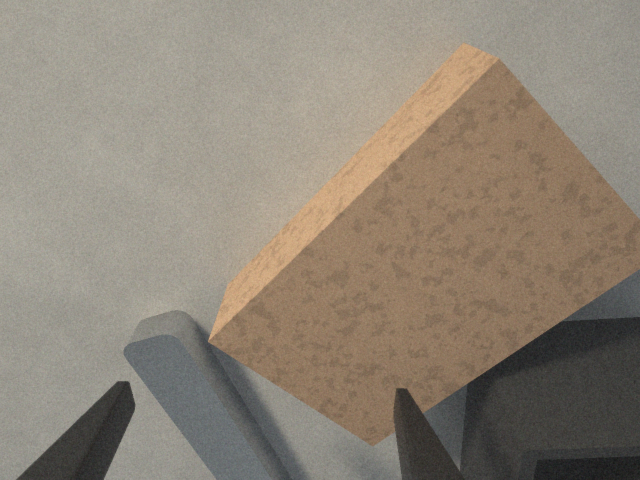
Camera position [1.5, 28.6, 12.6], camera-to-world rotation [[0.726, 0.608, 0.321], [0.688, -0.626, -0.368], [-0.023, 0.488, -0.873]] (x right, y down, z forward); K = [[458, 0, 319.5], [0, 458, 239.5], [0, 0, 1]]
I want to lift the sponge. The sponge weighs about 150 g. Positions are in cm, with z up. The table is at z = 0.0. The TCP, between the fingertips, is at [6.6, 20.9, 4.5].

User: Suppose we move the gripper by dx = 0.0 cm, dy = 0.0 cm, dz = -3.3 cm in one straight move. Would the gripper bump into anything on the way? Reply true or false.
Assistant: true

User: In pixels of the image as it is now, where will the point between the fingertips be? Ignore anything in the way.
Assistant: [276, 314]

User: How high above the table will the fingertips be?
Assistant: 1.2 cm
